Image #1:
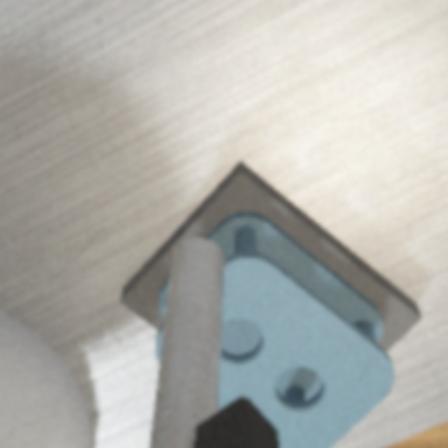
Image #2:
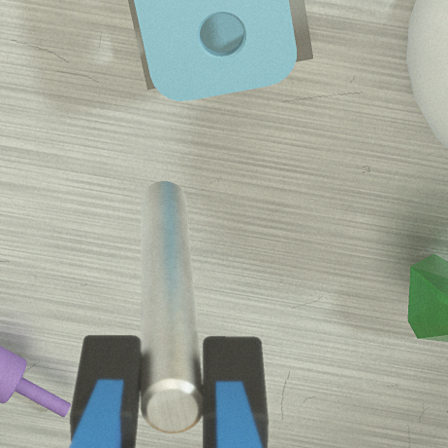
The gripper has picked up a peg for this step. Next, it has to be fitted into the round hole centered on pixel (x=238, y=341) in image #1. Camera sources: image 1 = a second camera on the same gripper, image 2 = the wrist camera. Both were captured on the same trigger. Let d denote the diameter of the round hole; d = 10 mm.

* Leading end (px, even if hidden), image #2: x=163, y=200
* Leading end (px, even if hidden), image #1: x=198, y=259
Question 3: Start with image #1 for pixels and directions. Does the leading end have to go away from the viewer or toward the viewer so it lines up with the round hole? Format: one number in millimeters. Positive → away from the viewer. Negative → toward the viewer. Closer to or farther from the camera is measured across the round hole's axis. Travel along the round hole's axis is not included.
30.5
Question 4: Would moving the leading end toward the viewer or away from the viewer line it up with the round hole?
Away
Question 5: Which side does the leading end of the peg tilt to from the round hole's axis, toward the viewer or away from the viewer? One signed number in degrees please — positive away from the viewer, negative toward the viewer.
-3
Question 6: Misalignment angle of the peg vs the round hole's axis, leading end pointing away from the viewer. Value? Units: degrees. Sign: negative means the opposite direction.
-3
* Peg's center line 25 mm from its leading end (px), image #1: x=193, y=324
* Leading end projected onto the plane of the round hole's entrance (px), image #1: x=200, y=208
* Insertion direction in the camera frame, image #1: [0.08, -0.41, 0.91]
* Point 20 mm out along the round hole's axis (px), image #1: x=239, y=386
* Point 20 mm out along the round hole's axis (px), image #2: x=223, y=63
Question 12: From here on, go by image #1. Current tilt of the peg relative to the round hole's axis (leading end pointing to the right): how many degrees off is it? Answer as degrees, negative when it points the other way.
1
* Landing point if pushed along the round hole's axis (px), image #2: x=167, y=153
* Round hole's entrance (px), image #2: x=221, y=35
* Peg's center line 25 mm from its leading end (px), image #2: x=165, y=250
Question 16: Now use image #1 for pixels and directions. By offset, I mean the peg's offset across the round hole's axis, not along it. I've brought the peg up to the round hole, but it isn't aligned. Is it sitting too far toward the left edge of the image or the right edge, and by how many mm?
The left edge, 7.8 mm
